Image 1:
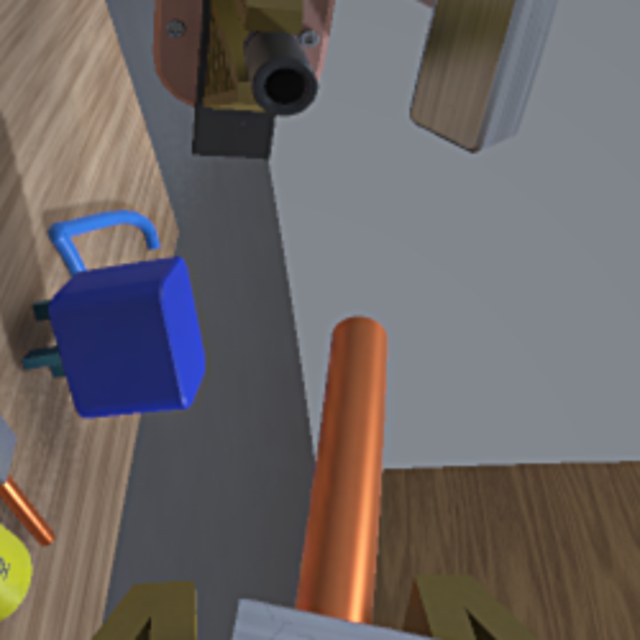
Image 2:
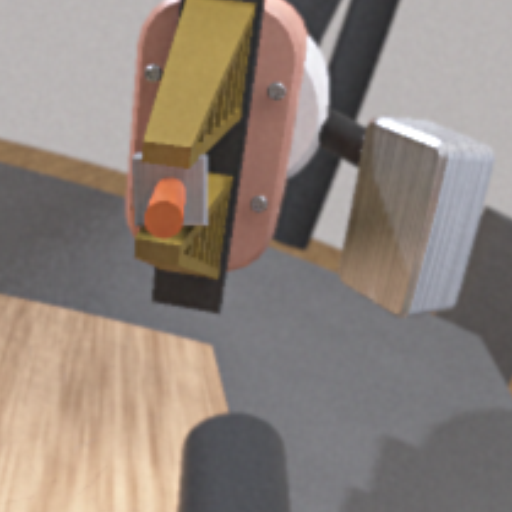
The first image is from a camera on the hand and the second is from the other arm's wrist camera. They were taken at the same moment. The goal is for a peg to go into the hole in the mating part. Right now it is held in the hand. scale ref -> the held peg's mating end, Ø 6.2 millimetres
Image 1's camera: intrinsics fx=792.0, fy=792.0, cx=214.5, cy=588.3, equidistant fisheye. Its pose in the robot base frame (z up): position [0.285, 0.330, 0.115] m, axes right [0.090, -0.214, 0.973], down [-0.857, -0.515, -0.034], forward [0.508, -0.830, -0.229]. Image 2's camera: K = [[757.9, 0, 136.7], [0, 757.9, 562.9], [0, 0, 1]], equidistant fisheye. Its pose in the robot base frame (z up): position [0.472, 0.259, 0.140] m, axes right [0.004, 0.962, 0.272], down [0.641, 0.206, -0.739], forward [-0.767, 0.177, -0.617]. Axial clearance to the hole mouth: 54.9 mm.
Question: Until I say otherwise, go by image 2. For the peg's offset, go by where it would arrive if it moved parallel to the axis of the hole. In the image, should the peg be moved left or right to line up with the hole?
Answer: Right
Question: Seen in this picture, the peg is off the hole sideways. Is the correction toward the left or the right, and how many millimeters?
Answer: Toward the right, 11 mm
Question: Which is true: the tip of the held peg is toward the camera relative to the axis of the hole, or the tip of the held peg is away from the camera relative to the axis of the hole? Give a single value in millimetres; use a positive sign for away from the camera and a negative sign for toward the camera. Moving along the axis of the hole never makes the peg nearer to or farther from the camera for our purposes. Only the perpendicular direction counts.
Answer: -4
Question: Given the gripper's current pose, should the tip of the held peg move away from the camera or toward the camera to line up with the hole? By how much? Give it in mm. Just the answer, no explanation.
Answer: 4 mm away
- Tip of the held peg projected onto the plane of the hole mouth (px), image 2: (127, 414)
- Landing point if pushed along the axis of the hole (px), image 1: (302, 148)
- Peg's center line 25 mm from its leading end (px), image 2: (168, 200)
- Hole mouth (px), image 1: (285, 87)
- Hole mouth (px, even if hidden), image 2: (233, 452)
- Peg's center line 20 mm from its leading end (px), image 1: (348, 466)
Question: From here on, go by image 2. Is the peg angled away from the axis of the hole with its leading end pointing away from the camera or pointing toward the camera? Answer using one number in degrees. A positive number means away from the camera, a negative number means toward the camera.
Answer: -12
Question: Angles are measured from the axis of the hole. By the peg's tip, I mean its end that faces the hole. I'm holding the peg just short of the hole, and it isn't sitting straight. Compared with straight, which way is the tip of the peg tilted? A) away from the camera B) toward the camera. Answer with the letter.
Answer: B
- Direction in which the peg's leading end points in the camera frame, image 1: [0.18, -0.81, 0.56]
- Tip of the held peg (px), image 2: (163, 219)
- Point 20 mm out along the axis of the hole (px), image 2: (232, 353)
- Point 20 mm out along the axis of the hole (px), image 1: (300, 130)
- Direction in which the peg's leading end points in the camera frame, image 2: [-0.07, 0.57, -0.82]
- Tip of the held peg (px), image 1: (359, 339)
